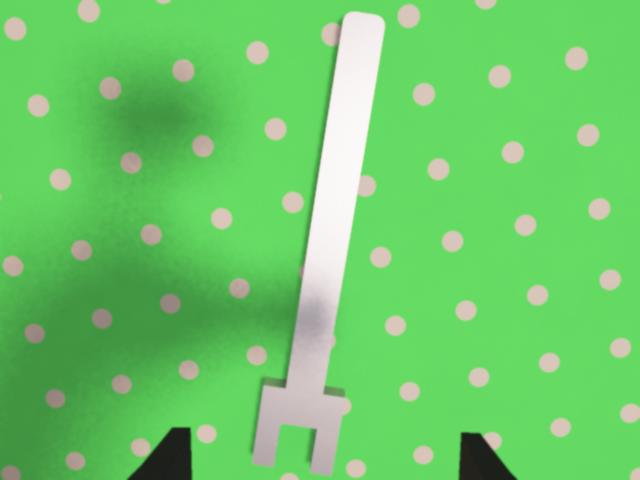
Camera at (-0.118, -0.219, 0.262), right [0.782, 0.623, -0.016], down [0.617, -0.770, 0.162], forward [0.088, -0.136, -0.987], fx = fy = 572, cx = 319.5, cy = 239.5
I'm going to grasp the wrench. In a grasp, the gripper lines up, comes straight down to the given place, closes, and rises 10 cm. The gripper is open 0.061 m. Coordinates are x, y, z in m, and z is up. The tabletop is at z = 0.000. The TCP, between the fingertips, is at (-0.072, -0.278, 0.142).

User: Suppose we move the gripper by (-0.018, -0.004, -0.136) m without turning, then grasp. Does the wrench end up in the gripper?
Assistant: Yes.
